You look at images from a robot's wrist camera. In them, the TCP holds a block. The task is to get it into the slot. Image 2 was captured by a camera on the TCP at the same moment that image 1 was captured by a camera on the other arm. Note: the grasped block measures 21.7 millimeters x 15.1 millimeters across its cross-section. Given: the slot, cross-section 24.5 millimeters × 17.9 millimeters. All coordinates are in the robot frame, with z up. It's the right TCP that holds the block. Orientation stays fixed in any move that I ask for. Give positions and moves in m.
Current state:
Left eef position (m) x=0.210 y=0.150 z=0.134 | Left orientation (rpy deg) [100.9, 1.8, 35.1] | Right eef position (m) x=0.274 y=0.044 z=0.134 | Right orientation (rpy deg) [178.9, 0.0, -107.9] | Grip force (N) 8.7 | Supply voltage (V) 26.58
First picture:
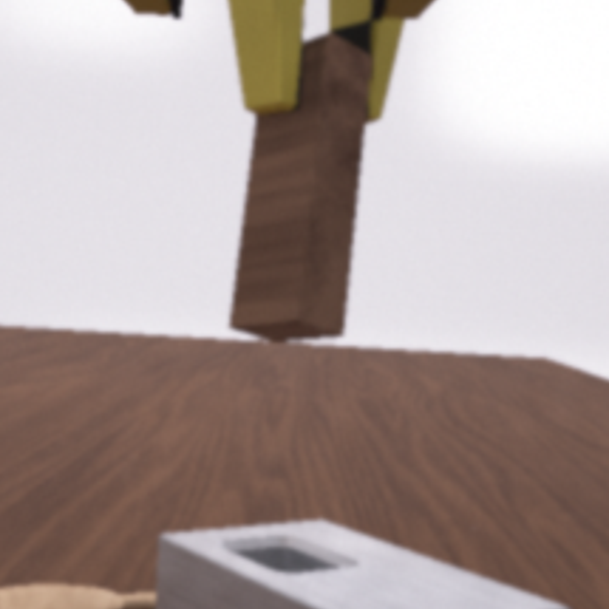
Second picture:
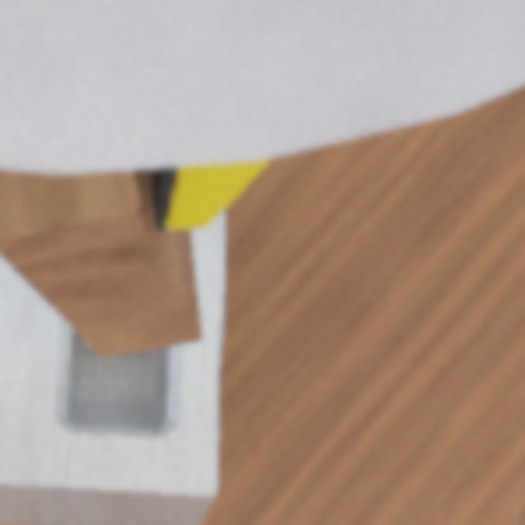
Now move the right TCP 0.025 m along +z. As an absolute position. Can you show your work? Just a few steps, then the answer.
Now at x=0.274 y=0.044 z=0.134
Move by x=0.000 y=0.000 z=0.025
x: 0.274 + 0.000 = 0.274
y: 0.044 + 0.000 = 0.044
z: 0.134 + 0.025 = 0.159
Answer: x=0.274 y=0.044 z=0.159
